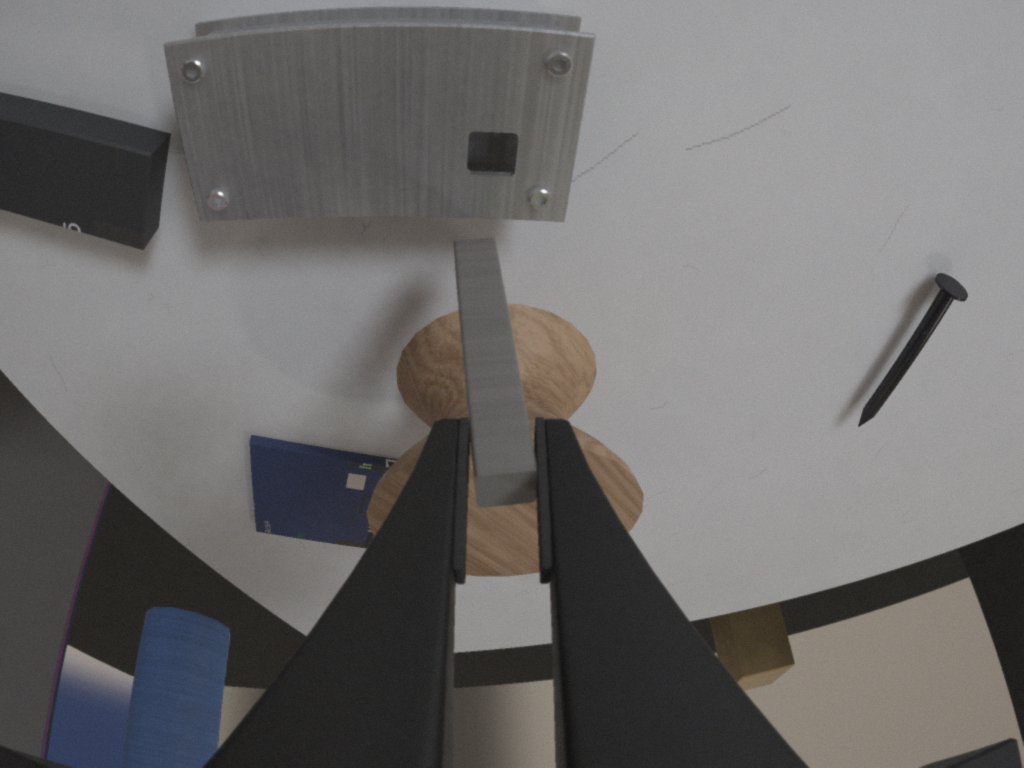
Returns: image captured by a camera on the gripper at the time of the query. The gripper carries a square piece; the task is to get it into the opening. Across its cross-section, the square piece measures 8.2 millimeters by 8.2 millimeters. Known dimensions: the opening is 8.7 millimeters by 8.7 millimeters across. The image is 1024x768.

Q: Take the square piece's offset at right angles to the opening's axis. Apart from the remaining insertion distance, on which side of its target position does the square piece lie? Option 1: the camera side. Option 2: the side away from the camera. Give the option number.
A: 2
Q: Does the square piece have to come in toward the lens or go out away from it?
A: in
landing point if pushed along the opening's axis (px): [474, 252]
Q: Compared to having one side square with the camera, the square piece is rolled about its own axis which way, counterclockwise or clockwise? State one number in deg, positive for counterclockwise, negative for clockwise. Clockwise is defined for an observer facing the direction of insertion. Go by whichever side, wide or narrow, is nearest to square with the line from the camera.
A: -4
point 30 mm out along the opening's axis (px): [500, 248]
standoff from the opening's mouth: 1 mm
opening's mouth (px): [492, 154]
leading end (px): [475, 255]
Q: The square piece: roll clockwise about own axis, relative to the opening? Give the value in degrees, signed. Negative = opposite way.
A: -5
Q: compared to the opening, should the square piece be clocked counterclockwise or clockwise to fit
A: clockwise
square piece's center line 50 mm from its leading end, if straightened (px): [482, 472]
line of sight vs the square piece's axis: 35°
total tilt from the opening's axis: 3°
